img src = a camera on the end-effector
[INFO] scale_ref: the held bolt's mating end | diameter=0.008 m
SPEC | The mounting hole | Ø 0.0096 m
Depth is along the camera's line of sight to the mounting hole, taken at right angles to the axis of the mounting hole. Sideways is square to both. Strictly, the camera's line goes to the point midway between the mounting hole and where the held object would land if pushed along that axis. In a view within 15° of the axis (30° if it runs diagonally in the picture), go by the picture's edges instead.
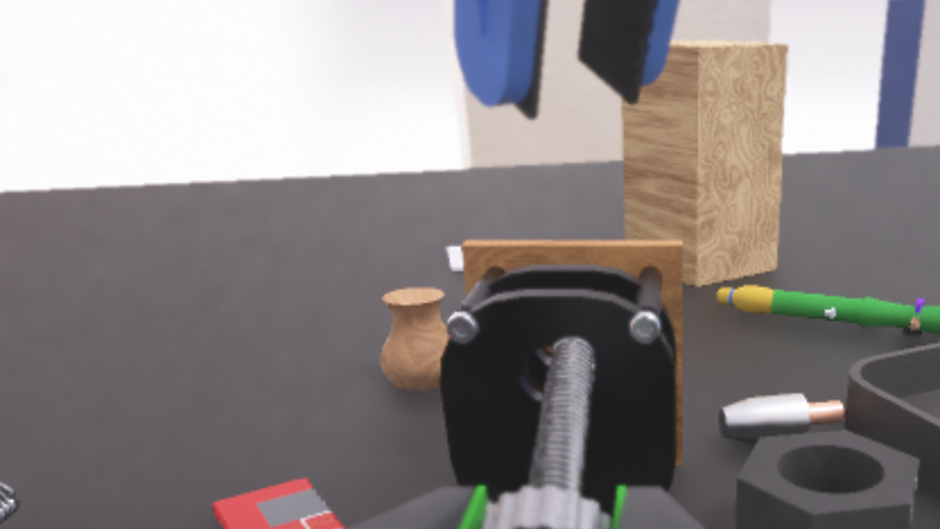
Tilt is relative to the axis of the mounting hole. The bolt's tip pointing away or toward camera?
toward

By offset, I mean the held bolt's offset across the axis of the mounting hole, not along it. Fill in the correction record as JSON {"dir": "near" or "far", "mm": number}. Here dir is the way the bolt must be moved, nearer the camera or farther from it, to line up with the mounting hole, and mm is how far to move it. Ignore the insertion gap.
{"dir": "far", "mm": 6}

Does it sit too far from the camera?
No.

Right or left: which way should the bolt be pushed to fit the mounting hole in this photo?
It should be pushed to the left.

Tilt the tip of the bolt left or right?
Right

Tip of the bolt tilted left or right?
Left
